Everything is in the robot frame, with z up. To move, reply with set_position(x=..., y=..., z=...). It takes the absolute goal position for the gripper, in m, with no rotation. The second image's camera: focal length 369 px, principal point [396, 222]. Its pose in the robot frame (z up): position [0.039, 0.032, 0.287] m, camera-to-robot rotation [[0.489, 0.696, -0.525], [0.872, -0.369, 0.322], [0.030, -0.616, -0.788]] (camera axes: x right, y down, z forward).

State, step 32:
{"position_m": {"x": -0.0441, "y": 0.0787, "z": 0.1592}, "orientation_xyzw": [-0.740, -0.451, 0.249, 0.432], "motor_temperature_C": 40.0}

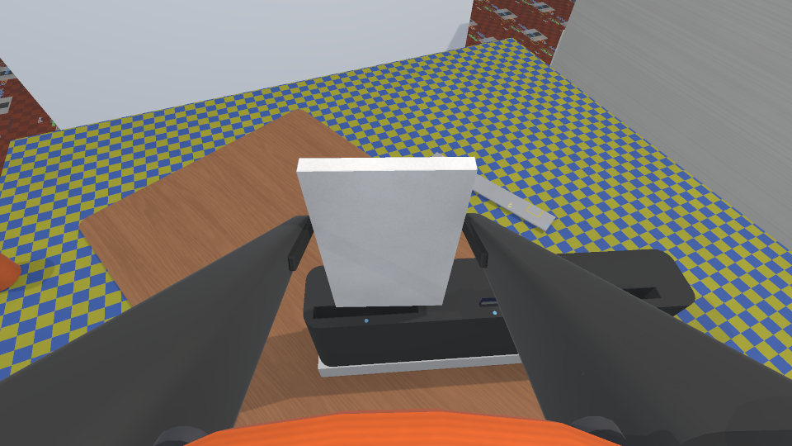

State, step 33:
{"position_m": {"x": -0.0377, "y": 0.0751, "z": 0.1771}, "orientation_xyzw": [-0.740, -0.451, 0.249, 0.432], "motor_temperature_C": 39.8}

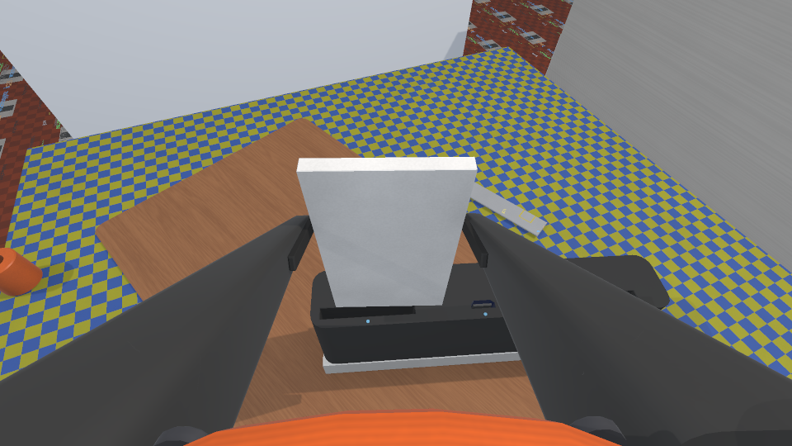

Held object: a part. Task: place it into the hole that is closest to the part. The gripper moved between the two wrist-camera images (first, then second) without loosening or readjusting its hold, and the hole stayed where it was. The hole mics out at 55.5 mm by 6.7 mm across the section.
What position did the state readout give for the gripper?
{"x": -0.0377, "y": 0.0751, "z": 0.1771}

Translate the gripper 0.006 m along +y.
set_position(x=-0.0377, y=0.0811, z=0.1771)

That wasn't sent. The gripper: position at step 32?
{"x": -0.0441, "y": 0.0787, "z": 0.1592}
